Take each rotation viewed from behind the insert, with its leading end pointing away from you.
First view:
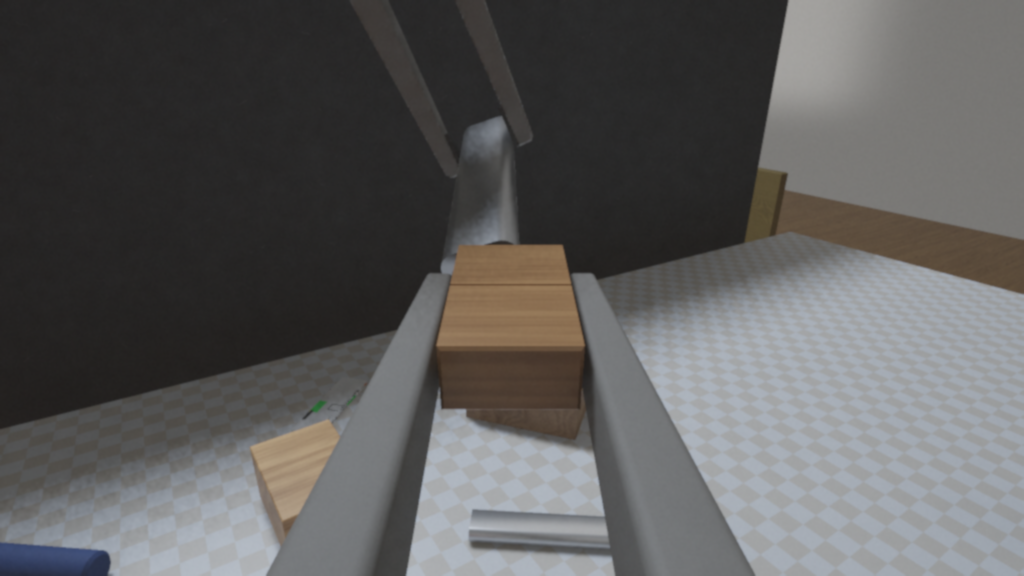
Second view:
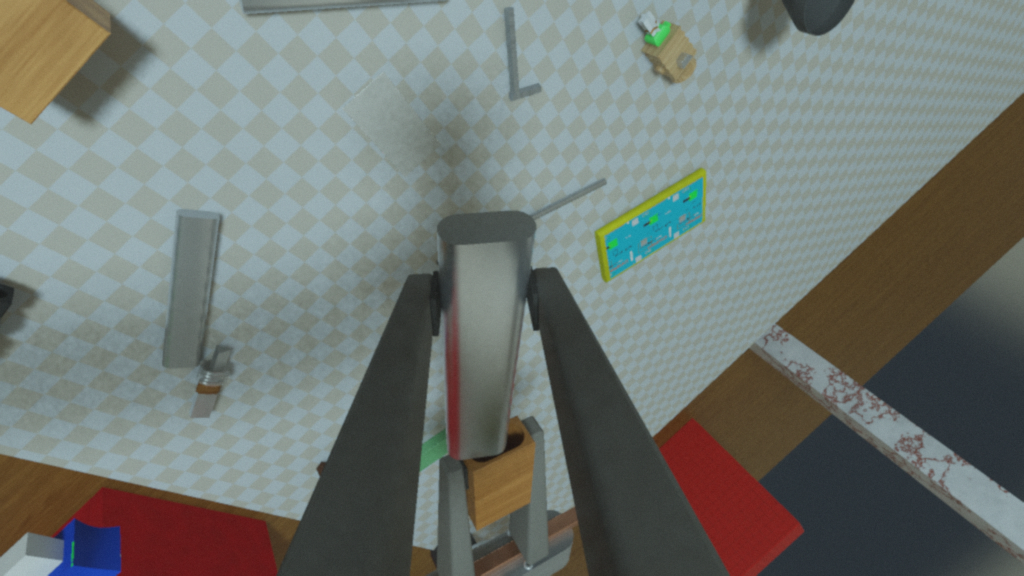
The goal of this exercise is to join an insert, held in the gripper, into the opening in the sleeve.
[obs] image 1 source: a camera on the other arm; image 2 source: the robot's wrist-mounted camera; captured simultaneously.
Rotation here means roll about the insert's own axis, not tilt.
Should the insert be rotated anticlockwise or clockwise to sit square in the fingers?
clockwise
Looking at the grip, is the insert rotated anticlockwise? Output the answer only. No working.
yes
